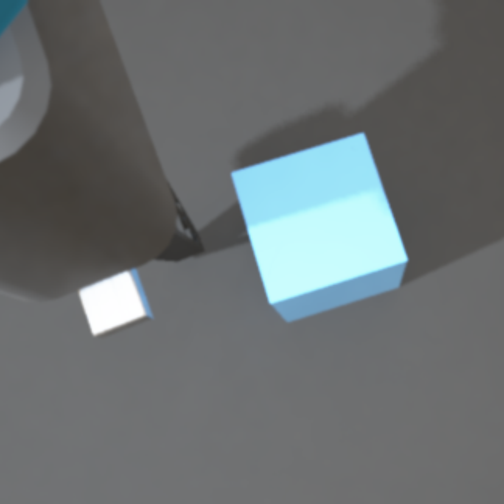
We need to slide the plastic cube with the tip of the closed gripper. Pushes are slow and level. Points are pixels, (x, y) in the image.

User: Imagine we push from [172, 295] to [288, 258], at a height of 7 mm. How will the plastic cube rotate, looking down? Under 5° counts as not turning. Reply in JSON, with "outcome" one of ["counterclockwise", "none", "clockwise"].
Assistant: {"outcome": "none"}
